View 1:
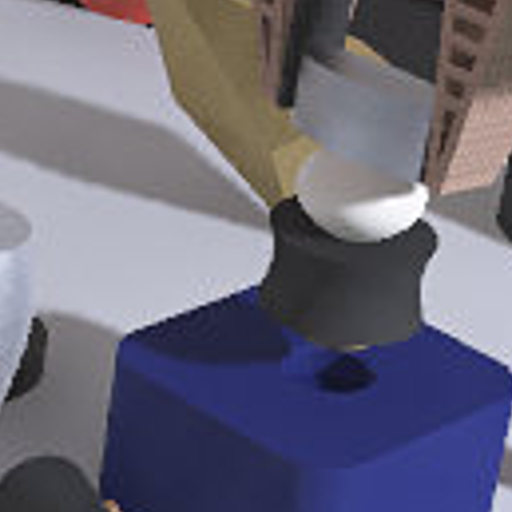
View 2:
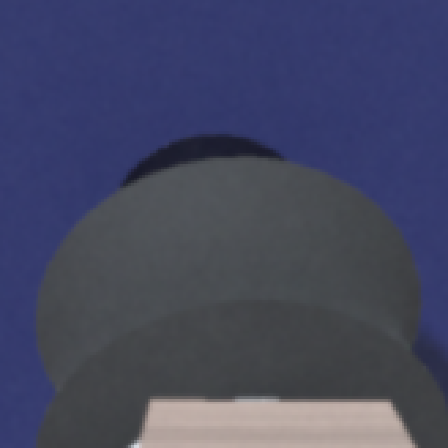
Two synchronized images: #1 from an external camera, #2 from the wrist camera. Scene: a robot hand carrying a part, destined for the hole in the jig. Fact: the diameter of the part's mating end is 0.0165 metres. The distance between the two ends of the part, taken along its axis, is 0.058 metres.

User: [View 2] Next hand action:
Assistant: It's lined up and straight, so guide it straight in.
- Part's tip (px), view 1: (334, 332)
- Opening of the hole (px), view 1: (328, 369)
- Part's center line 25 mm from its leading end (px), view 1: (354, 225)
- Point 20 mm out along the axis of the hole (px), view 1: (343, 285)
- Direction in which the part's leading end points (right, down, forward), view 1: [-0.07, 0.90, 0.42]
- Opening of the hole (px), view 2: (210, 223)
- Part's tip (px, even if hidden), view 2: (223, 279)
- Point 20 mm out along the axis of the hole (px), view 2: (224, 363)
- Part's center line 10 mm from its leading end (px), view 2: (230, 352)
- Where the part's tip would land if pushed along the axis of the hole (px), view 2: (216, 218)
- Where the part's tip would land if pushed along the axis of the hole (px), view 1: (328, 371)
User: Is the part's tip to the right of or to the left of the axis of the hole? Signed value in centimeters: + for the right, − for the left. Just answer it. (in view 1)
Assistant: 0.00
